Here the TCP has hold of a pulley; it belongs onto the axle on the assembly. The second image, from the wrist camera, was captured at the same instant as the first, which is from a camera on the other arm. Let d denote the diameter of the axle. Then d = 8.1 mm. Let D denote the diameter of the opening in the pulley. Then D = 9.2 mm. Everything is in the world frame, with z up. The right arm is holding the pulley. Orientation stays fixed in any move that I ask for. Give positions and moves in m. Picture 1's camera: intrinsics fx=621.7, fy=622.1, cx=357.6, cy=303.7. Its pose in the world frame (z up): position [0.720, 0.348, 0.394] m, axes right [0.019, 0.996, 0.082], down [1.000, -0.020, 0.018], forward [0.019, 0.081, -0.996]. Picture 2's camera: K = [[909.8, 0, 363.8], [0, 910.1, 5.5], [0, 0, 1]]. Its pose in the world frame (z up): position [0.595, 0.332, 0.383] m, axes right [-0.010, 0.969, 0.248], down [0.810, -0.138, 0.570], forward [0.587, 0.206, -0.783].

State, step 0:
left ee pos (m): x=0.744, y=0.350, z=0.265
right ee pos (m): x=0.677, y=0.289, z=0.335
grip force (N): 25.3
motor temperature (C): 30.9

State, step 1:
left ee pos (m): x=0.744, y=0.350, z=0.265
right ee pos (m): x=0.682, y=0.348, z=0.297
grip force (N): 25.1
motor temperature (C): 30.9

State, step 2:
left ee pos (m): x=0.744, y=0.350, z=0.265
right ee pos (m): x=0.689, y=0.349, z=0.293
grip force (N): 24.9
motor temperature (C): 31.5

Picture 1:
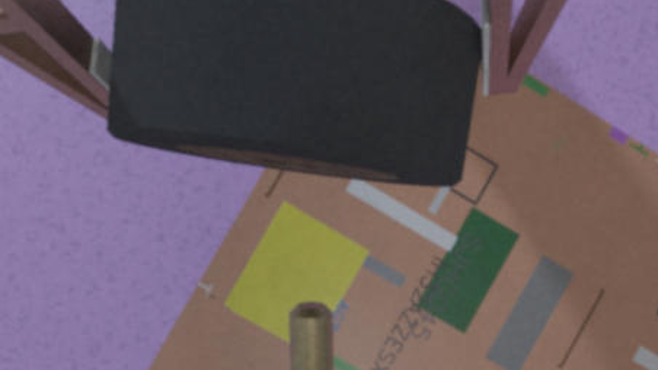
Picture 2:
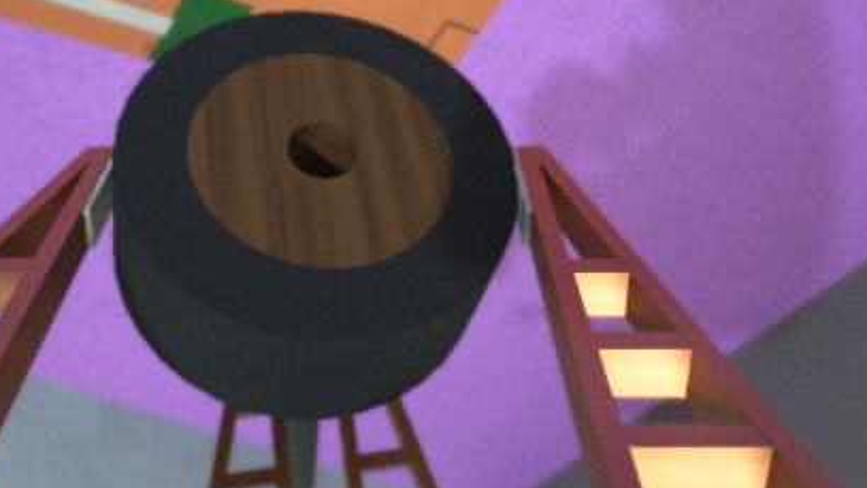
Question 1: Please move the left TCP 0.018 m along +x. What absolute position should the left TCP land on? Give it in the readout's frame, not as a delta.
x=0.762, y=0.350, z=0.265

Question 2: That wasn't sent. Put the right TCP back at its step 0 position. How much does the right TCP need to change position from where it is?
x=-0.012, y=-0.060, z=0.042

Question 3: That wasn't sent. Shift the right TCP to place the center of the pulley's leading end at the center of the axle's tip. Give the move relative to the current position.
x=0.022, y=0.003, z=-0.018
